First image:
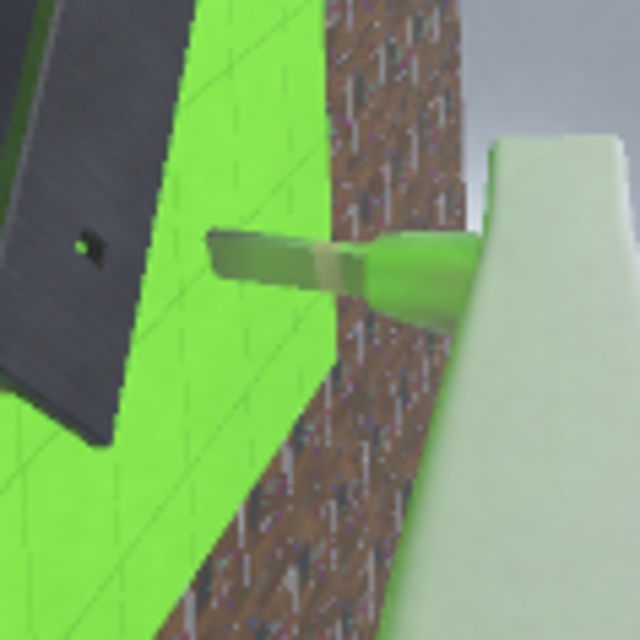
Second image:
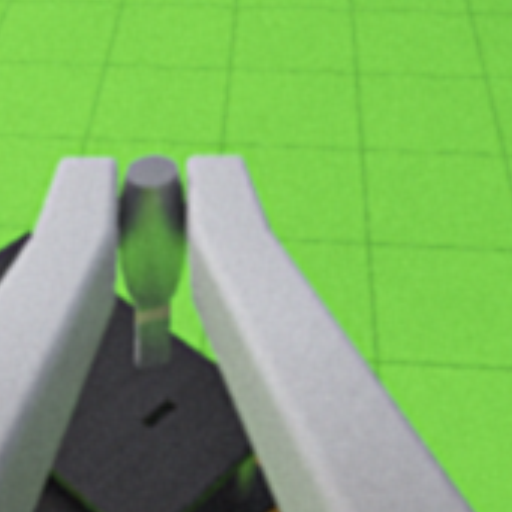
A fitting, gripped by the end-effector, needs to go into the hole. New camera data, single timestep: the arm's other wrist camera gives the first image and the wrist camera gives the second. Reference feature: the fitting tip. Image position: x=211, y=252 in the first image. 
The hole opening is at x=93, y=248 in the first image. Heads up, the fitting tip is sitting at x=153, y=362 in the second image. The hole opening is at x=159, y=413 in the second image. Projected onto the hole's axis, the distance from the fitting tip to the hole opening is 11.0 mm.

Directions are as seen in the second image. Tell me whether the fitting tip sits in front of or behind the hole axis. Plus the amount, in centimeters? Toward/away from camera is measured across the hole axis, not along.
In front, 0.1 cm
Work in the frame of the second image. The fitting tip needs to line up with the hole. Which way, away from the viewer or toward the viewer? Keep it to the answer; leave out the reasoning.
Away
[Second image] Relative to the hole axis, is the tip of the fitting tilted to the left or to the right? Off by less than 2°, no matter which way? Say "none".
none
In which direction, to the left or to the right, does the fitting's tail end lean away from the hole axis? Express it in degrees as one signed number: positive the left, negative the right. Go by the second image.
-1
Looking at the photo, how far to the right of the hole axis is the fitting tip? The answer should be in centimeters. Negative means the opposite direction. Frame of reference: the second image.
-0.1
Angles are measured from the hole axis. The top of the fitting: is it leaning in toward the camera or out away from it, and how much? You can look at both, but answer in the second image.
In toward the camera, 7 degrees
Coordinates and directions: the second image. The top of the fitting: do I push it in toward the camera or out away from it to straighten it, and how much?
Out away from the camera, 7 degrees
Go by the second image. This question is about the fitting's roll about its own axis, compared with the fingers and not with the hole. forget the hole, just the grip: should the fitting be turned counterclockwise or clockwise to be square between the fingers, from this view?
clockwise
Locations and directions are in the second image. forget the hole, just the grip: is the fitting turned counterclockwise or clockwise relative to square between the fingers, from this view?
counterclockwise
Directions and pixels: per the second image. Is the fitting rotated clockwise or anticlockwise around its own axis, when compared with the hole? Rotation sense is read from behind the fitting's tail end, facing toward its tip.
Clockwise
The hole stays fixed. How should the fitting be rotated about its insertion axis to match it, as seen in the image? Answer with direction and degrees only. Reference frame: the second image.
counterclockwise 28 degrees
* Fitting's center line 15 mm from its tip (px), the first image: x=376, y=273
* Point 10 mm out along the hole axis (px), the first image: x=204, y=251
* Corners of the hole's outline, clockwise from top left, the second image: x=141, y=420, x=168, y=399, x=177, y=405, x=150, y=427
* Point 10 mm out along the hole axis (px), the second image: x=157, y=362
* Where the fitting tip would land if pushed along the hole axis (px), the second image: x=155, y=419
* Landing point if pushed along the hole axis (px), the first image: x=87, y=247
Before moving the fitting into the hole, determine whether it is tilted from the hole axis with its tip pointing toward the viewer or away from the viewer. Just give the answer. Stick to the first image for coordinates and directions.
Away
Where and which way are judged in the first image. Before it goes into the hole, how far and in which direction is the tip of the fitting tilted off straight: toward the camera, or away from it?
6° away from the camera
